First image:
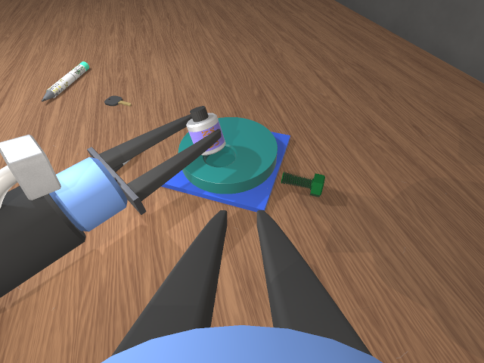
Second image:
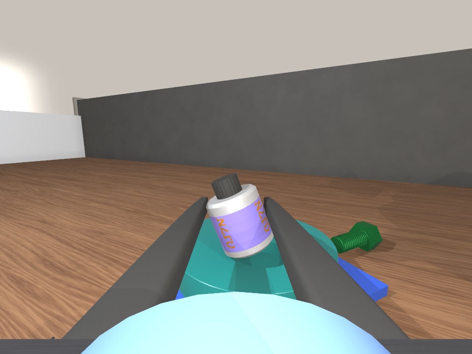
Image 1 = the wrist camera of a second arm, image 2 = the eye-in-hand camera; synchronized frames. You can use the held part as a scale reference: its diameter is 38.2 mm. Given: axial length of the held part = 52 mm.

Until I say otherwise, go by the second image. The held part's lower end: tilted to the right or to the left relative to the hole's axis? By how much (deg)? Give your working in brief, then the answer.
Lower end at [249, 243]
50 mm back along its center line: [224, 181]
If it were straight, that would be at [250, 176]
The difference has a component of 25.9 px to the left
At about 1.43 px/mm, that's 25.9 / 1.43 = 18.1 mm
Its top leans asin(18.1 / 50) = 21° that way, so its lower end points to the right
Answer: Right, 21°
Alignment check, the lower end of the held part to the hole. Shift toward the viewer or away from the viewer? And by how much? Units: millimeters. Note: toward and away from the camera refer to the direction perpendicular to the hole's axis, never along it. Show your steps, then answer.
The second image: lower end at [249, 243], hole at [261, 250]
The first image: lower end at [211, 148], hole at [220, 154]
Let g be the gap along the axis, d the offset away from the second image's camera, and s the offset to the right in the second image
s ≈ -8.9 mm
In the second image it looks 4.2 mm out along the axis: 0.88 g + 0.48 d + 0.01 s = 4.2
In the first image it looks -9.4 mm across the axis (right is positive): 0.85 d + 0.52 s = -9.4
Solving: g = 7.9 mm, d = -5.6 mm
Answer: Away, 5.6 mm
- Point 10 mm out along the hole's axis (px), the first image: [219, 149]
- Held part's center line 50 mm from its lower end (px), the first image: [198, 110]
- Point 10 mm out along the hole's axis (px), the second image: [262, 238]
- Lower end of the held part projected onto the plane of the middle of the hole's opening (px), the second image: [249, 253]
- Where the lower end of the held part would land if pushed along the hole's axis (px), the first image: [212, 153]
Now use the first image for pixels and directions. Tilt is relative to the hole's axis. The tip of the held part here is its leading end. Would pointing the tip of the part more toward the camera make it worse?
Yes
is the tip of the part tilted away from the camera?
no
